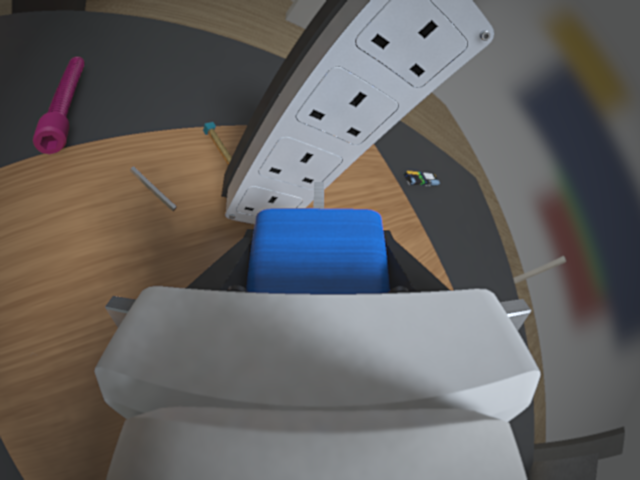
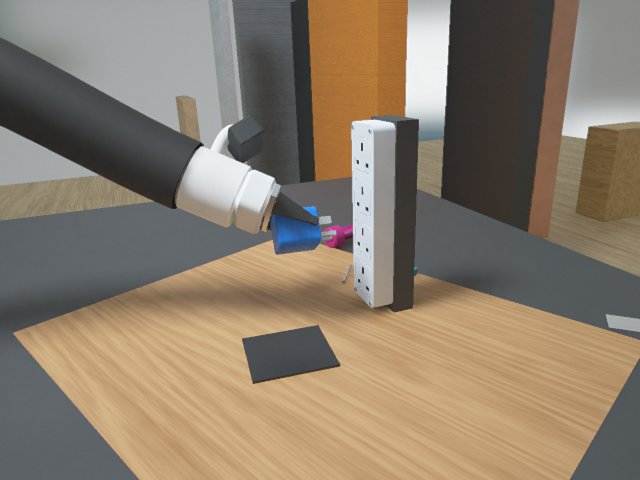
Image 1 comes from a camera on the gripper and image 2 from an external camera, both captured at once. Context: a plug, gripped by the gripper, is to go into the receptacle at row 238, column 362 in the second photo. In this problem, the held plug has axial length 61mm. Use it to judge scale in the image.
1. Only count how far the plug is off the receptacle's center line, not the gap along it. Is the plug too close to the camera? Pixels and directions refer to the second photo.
Yes.
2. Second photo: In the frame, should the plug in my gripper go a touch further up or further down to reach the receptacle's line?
down
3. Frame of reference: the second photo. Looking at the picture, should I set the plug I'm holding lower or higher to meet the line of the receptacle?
lower
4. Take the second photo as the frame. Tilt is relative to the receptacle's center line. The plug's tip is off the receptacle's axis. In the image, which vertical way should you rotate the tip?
Up
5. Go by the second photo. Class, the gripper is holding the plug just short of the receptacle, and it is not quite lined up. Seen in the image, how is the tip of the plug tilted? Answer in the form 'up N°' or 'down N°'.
down 1.9°
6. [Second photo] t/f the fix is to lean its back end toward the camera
true
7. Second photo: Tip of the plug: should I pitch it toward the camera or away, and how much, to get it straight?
Away, 6.1°
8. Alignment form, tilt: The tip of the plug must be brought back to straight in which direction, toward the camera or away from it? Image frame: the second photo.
The tip must be brought back 6.1° away from the camera.
